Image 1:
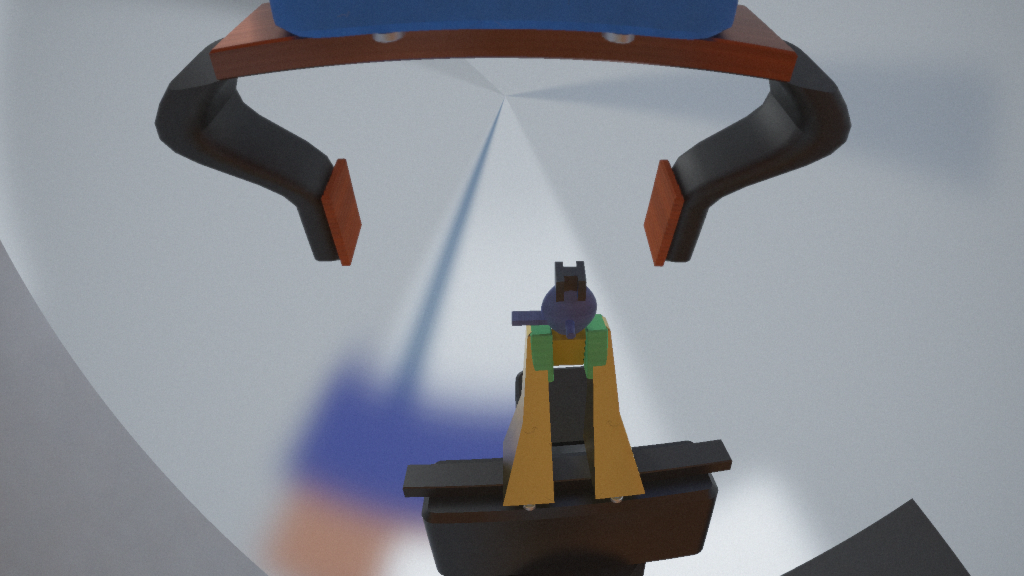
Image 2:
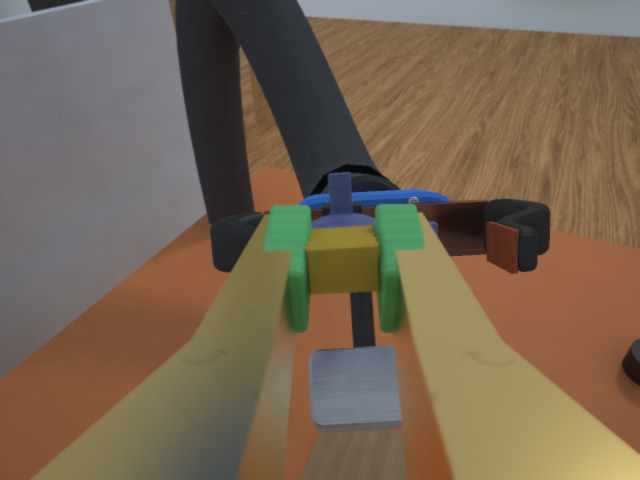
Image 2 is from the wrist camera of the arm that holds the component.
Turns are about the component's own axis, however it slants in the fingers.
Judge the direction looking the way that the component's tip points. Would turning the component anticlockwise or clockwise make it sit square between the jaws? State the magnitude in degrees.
3° clockwise
